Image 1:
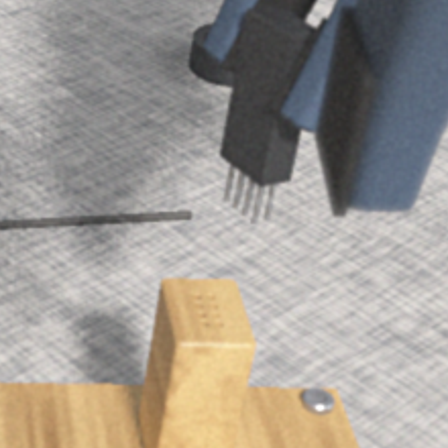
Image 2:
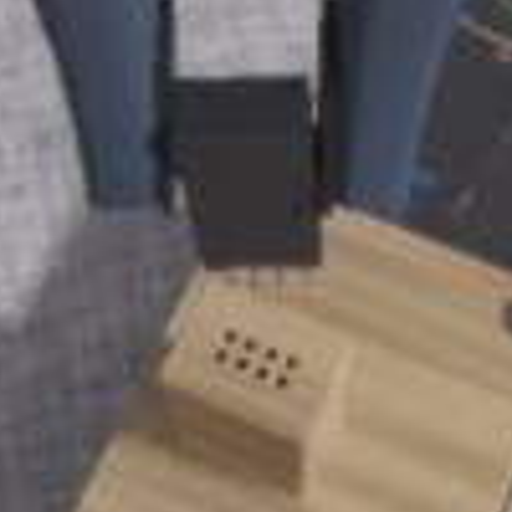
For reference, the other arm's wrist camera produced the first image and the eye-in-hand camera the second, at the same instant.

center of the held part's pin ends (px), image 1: [246, 210]
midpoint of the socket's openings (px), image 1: [207, 310]
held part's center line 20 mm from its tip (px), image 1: [268, 100]
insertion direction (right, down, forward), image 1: [-0.06, 0.83, 0.55]
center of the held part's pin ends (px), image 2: [268, 271]
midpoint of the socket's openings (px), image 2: [255, 358]
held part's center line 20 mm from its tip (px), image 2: [252, 182]
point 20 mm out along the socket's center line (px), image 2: [250, 300]
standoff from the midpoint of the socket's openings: 21.5 mm
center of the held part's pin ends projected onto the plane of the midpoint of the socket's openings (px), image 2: [272, 337]
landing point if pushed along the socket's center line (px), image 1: [225, 312]

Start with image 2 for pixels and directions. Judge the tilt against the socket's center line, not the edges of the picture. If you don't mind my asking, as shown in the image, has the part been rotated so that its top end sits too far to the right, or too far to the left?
Its top end sits 3° too far to the left.

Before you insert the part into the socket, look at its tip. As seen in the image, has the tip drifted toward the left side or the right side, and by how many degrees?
The right side, 3 degrees

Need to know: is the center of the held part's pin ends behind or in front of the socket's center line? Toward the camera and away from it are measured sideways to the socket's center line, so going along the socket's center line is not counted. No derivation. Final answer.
behind

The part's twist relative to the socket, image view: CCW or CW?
CCW

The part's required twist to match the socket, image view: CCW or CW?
CW

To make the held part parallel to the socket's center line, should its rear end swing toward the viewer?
yes

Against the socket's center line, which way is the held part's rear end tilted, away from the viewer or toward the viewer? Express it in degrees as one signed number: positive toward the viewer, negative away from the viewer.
-3

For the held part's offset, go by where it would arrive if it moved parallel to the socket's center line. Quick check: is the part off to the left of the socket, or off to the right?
It's off to the right.

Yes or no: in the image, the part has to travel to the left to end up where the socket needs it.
Yes
